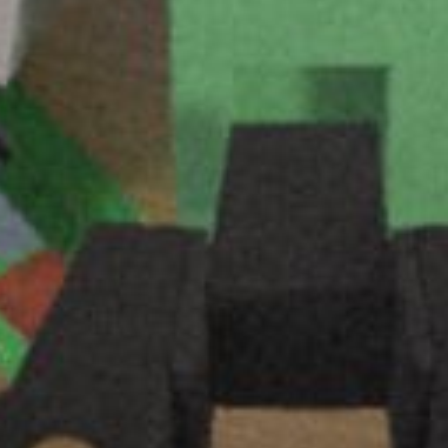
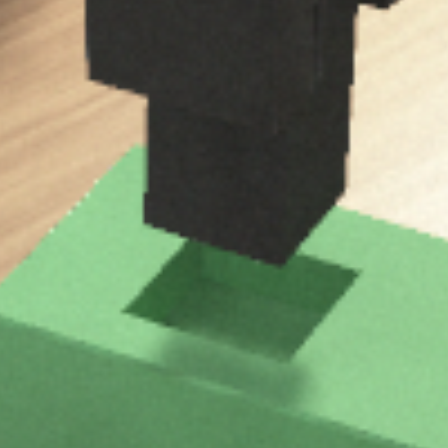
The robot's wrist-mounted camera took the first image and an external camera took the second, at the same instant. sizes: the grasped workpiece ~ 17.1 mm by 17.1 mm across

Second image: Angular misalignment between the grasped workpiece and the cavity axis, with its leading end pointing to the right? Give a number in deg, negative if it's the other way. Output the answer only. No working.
-0.1
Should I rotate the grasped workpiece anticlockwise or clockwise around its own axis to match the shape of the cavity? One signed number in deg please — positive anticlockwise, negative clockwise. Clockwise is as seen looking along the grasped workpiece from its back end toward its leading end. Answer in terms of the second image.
0.0
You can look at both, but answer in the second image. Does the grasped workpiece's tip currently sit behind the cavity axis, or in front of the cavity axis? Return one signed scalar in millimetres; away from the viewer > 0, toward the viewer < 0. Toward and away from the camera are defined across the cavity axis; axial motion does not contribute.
-0.7
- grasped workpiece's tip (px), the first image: (304, 180)
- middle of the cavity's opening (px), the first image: (309, 134)
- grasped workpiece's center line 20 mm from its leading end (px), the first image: (301, 275)
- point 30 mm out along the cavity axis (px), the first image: (309, 264)
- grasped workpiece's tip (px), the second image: (245, 210)
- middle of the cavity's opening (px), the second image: (243, 292)
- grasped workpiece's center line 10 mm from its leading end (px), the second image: (249, 137)
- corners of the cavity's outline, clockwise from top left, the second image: (202, 223), (362, 272), (286, 364), (121, 312)
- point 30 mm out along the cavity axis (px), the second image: (253, 72)
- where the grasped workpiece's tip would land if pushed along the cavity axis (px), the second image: (242, 295)
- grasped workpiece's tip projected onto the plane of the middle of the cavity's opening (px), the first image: (304, 135)
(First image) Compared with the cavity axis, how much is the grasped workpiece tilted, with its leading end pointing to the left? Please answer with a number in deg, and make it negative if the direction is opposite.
-0.4
